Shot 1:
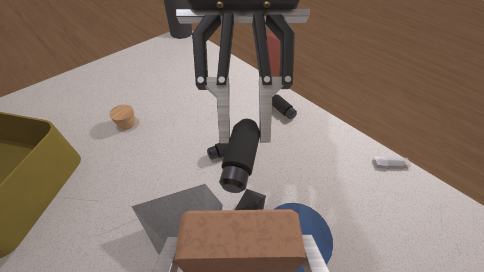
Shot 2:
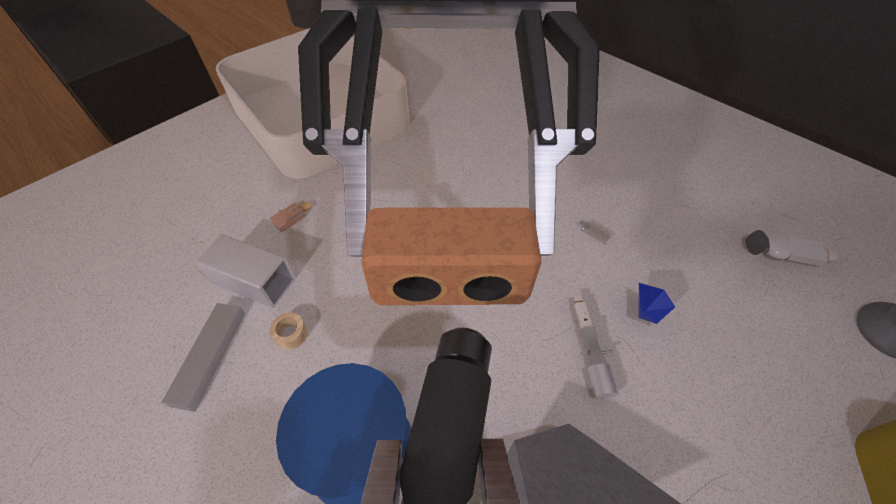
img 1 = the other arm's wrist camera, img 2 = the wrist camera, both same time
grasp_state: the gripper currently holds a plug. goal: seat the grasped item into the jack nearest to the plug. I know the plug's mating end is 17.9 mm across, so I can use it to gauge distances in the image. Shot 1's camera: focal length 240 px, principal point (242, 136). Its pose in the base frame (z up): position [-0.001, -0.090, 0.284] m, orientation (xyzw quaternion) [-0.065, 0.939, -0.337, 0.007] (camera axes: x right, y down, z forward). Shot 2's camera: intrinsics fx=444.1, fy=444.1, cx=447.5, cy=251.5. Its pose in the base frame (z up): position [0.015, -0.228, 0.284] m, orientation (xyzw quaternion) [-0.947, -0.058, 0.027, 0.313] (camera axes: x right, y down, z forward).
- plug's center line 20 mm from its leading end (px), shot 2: (455, 392)
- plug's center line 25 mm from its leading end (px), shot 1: (240, 156)
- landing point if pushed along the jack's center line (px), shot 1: (231, 220)
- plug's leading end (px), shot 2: (467, 337)

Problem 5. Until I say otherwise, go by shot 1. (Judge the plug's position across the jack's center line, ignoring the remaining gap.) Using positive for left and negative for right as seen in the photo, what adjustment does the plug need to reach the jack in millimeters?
+8.3 mm

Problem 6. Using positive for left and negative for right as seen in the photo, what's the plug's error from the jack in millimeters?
-8.3 mm
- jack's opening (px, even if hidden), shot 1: (216, 221)
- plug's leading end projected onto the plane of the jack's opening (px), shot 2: (465, 286)

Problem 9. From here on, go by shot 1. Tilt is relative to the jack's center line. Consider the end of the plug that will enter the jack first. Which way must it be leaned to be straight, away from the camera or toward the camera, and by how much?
Toward the camera, 4.8°

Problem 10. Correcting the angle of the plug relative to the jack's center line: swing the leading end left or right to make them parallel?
right

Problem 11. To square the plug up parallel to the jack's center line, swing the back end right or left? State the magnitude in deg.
13.0° left
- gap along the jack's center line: 20.2 mm
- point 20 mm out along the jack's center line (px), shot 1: (218, 190)
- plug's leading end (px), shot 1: (231, 188)

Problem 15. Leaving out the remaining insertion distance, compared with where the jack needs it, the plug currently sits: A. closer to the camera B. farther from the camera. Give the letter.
A

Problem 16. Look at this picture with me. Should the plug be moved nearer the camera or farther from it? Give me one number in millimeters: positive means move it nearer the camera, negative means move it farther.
-2.4 mm
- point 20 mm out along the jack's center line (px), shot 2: (491, 338)
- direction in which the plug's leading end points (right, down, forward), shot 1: [-0.21, 0.78, -0.58]
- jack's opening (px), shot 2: (487, 289)
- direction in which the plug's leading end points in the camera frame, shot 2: [0.21, -0.75, 0.62]
